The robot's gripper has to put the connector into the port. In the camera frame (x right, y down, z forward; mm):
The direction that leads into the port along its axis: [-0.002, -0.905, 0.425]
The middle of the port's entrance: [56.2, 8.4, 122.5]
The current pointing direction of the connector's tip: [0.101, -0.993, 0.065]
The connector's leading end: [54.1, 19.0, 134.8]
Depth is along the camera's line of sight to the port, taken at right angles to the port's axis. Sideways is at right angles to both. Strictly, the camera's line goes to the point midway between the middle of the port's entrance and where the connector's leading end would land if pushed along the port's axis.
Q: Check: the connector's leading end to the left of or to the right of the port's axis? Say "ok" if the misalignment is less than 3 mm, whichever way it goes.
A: left

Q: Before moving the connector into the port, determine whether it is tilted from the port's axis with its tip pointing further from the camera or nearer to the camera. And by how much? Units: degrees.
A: nearer, 17°

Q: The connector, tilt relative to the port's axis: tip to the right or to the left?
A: right

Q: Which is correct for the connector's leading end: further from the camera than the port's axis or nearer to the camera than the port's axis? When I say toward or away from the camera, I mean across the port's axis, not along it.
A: further
